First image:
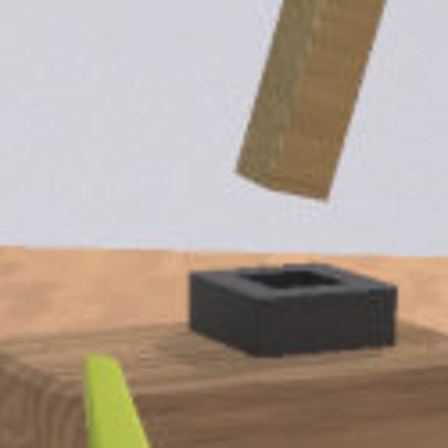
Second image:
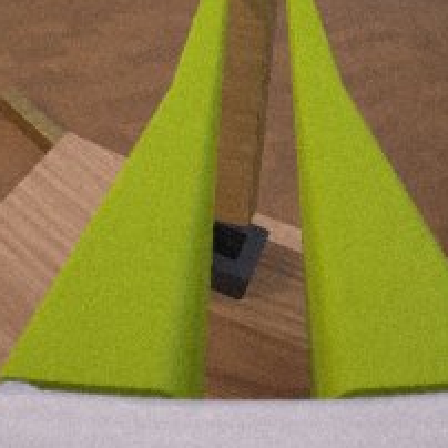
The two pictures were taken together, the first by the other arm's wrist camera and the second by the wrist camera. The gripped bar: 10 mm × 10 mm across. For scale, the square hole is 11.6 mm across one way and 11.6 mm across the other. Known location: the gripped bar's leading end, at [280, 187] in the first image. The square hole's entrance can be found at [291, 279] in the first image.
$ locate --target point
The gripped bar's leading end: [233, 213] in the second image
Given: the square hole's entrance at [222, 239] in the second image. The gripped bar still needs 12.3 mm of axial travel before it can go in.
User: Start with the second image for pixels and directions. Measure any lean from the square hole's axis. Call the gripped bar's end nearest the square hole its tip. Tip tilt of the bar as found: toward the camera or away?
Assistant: As found, the tip is tilted 7° toward the camera.
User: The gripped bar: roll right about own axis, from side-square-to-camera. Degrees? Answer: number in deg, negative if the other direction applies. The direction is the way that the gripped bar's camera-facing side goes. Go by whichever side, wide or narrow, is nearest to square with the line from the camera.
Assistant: -11
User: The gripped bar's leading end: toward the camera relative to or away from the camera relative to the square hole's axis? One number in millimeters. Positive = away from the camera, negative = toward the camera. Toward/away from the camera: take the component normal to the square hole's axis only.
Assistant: -2.8
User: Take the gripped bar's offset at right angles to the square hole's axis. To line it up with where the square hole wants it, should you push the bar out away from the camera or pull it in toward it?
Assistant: Push out
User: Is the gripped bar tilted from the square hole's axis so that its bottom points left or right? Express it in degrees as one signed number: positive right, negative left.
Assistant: 13
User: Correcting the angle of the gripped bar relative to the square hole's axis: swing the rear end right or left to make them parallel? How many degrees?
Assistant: Right, 13°
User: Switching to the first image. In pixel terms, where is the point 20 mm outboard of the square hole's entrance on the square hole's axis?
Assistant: [295, 131]
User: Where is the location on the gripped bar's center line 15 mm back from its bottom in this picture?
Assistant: [311, 79]
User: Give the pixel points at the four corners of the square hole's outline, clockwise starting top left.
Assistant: [234, 275], [307, 269], [350, 283], [274, 289]
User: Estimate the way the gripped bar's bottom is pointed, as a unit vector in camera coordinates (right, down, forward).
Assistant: [-0.25, 0.94, 0.23]
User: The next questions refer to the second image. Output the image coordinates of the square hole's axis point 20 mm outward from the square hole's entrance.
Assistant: [242, 183]
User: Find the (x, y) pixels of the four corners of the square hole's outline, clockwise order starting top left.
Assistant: [208, 218], [248, 234], [236, 261], [194, 244]
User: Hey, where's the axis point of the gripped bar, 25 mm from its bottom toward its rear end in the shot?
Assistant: [241, 123]
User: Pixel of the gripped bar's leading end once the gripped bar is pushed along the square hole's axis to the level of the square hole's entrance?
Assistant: [221, 246]
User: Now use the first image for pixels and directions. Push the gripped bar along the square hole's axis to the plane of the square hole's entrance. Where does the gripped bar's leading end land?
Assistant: [277, 276]
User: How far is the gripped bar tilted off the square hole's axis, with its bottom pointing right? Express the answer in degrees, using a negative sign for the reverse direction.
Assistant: -15
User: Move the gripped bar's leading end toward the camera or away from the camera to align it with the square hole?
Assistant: Toward
